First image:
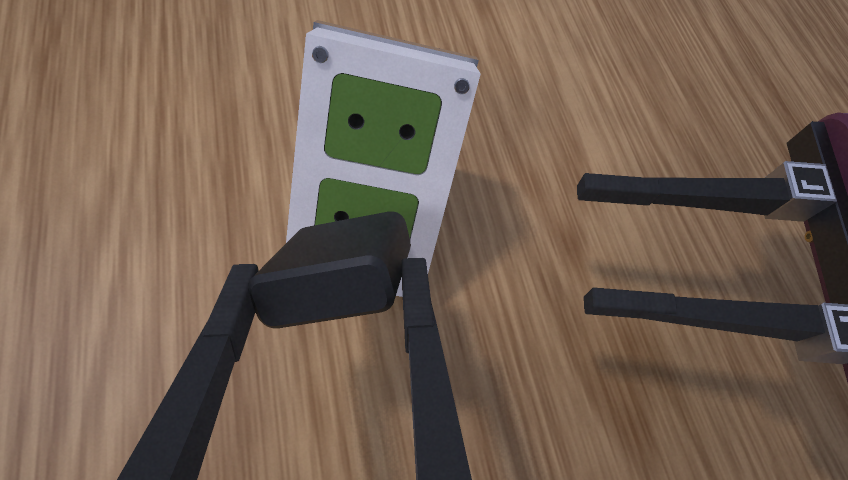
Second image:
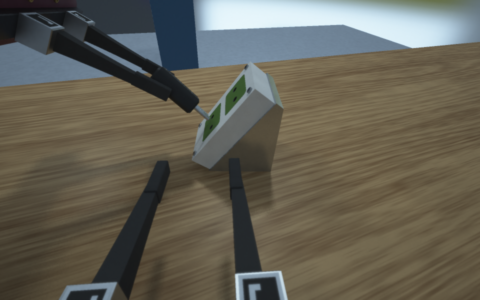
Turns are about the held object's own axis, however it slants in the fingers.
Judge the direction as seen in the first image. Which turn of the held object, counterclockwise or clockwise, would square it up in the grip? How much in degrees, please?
clockwise, 12 degrees
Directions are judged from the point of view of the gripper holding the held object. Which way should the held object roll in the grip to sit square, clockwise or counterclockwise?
clockwise
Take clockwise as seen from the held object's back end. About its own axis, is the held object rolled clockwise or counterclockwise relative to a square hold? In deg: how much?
counterclockwise, 12 degrees
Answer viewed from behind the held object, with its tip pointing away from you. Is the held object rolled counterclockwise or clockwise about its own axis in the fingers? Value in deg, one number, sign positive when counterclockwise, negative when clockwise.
12
